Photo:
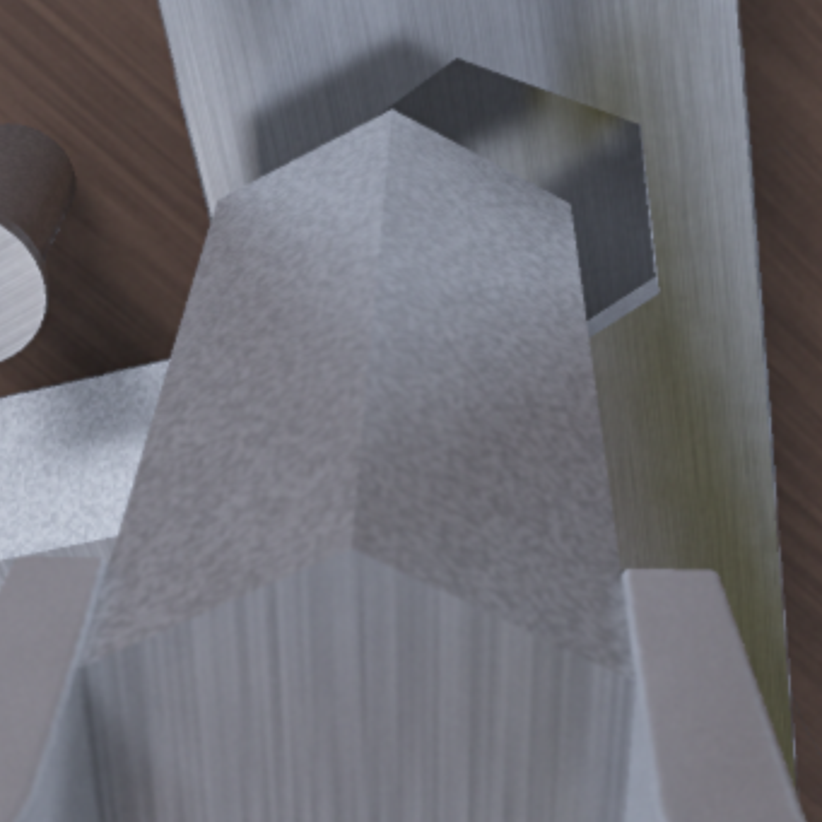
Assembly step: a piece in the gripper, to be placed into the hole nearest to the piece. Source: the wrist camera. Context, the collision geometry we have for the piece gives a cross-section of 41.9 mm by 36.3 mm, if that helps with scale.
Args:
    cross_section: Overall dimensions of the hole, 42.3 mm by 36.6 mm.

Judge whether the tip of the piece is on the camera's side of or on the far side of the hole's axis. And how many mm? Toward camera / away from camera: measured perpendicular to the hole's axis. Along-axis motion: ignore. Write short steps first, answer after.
Tip at (394, 289), hole at (484, 231)
Gap along the axis ≈ 10.1 mm
Pushed straight in, it lands at (397, 242)
Its miss has a component of 12.6 px away from the camera
Scale that way ≈ 7.85 px/mm
Offset = 12.6 / 7.85 = 1.6 mm
So: far side, 1.6 mm
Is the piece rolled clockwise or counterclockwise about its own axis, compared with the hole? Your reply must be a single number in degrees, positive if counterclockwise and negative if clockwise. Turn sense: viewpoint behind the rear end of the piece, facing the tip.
-9
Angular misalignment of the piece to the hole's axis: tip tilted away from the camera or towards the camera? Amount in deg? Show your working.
If it were straight, the piece would be seen about 31° from end-on
It's seen about 31° from end-on
Its rear end leans 31 - 31 = 0°
So: 0 degrees
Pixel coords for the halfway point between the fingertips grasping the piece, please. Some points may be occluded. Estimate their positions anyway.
(365, 688)
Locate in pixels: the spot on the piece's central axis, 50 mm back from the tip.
(369, 631)
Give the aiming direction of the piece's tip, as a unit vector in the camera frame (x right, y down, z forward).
[0.04, -0.43, 0.90]
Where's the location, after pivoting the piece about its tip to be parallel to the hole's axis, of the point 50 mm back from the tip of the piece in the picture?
(369, 631)
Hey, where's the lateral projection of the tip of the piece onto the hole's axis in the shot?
(485, 278)
